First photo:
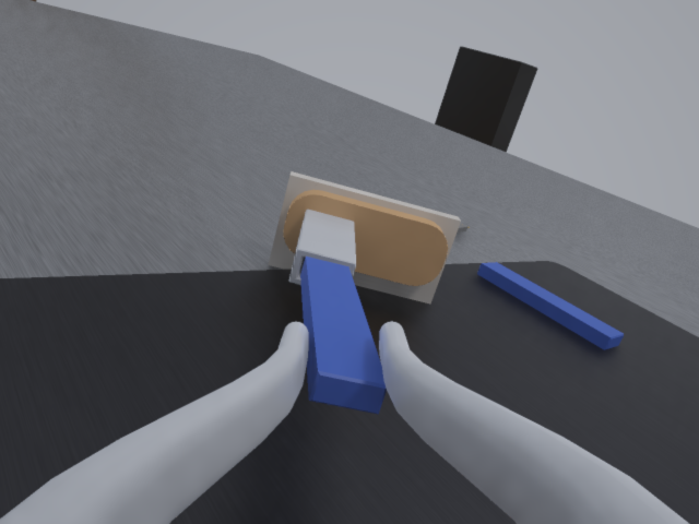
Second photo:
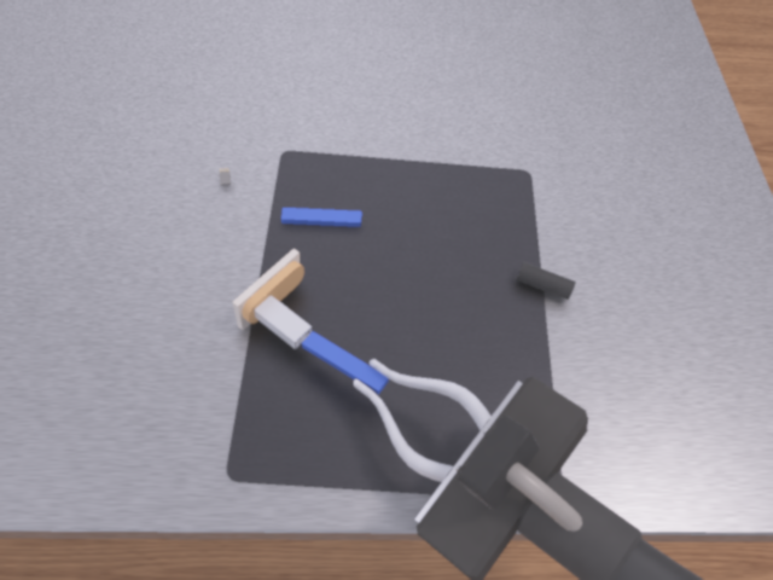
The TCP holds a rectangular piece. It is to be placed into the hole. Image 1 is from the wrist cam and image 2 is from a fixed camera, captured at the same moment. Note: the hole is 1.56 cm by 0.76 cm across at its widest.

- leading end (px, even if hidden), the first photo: (324, 270)
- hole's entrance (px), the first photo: (322, 273)
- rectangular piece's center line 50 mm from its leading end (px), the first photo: (336, 331)
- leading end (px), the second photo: (307, 339)
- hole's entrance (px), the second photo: (303, 337)
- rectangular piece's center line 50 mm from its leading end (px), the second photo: (353, 367)
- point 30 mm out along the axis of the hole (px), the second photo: (329, 358)
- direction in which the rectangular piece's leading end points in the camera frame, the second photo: [-0.82, -0.46, 0.33]
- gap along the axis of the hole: 0.44 cm
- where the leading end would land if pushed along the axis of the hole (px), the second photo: (303, 336)
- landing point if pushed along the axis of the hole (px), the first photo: (324, 265)
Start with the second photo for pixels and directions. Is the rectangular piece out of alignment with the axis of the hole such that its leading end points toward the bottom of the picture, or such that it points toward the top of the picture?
down
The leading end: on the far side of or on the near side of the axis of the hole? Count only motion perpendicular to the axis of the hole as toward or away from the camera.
near side
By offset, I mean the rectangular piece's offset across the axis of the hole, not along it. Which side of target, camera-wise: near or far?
Near.
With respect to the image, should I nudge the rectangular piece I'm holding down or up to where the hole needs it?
down
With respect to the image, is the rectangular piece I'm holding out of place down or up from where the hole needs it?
up
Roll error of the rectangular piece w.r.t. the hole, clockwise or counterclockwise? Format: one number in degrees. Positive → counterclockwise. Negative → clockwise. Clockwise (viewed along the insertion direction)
-1
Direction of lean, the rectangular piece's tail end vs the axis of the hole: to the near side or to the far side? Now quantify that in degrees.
near side, 3°
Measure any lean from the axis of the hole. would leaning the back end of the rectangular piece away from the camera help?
yes
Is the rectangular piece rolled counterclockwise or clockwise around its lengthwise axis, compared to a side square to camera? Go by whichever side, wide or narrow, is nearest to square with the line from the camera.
clockwise
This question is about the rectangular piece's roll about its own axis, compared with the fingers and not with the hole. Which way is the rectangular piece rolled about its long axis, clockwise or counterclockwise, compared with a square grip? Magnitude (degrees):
clockwise, 16°
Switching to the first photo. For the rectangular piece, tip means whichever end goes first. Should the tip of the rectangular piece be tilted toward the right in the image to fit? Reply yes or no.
yes
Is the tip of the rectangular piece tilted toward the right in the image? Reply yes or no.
no
